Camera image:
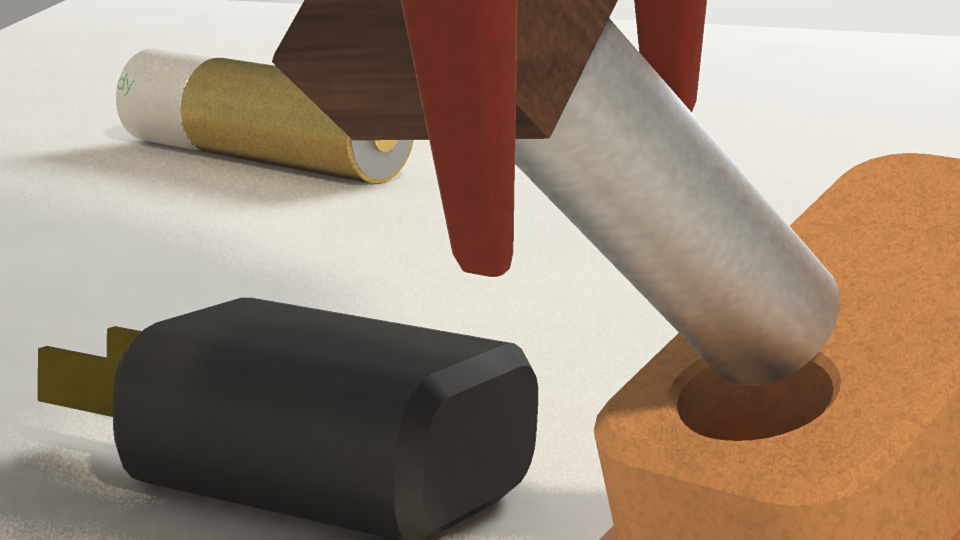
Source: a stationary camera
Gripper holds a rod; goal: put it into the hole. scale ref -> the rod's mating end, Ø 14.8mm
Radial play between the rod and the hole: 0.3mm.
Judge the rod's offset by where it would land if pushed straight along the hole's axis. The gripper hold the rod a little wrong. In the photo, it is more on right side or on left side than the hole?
Right side
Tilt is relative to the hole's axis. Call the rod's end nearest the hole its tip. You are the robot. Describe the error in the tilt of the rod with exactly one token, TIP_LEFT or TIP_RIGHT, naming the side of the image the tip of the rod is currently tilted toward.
TIP_RIGHT
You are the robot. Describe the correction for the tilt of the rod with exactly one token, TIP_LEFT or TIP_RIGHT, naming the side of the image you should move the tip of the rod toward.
TIP_LEFT
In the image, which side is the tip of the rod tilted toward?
Right
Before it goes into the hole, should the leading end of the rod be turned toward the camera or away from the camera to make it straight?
toward
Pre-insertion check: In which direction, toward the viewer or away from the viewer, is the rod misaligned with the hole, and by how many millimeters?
Away from the viewer, 5.8 mm
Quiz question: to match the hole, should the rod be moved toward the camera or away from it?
Toward it
